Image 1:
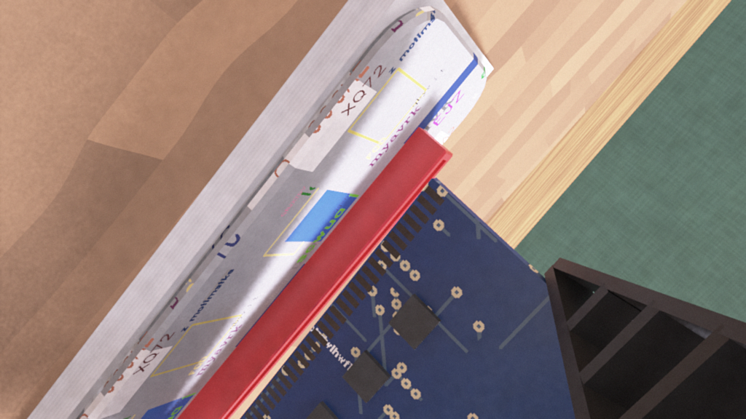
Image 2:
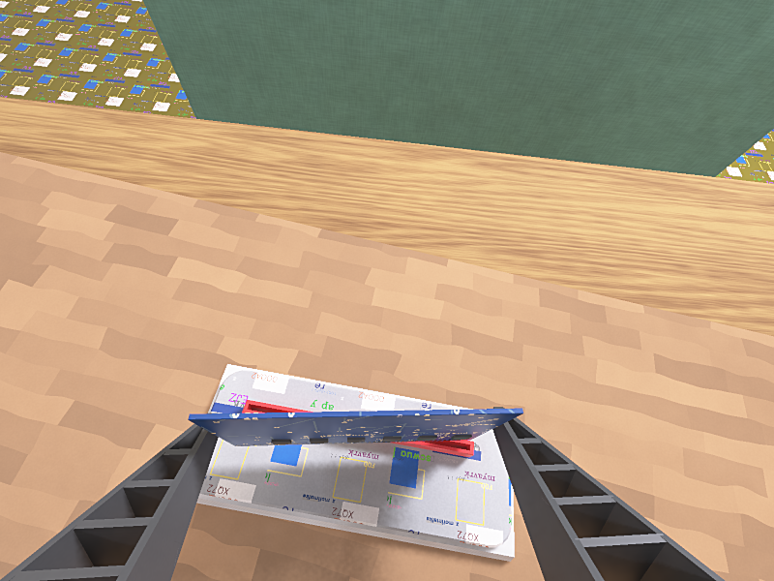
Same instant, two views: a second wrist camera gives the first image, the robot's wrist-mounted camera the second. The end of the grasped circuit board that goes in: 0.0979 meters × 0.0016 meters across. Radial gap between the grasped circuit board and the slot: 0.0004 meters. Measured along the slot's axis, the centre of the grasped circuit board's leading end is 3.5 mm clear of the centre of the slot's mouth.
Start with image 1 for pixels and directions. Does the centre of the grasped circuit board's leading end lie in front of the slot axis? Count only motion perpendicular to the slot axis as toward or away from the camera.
yes
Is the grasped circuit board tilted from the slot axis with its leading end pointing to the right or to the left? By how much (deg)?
1° right
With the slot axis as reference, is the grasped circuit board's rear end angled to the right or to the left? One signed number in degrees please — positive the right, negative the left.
-1
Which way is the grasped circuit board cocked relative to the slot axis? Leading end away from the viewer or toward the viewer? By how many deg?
0°
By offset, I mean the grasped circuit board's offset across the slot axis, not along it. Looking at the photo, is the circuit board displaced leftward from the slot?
Yes
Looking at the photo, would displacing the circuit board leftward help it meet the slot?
No
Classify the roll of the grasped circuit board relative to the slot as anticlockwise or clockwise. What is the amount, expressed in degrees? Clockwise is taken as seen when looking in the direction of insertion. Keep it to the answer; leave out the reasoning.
11° anticlockwise
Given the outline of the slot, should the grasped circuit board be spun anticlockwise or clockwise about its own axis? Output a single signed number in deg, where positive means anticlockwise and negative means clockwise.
-11
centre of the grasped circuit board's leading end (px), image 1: [276, 373]
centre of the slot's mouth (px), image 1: [281, 353]
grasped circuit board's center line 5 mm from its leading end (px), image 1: [294, 393]
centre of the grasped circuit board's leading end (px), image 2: [357, 441]
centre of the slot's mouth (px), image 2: [358, 427]
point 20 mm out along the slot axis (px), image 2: [359, 417]
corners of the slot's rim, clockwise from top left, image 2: [252, 404], [466, 443], [466, 450], [250, 410]
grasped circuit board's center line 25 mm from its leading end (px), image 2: [360, 430]
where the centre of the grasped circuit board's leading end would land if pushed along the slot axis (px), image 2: [357, 442]
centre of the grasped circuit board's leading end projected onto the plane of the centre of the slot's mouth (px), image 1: [264, 360]
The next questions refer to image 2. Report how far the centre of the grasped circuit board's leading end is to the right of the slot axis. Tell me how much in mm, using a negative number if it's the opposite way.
-0.4
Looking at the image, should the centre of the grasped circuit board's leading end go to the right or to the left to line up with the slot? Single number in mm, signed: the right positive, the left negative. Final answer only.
+0.4
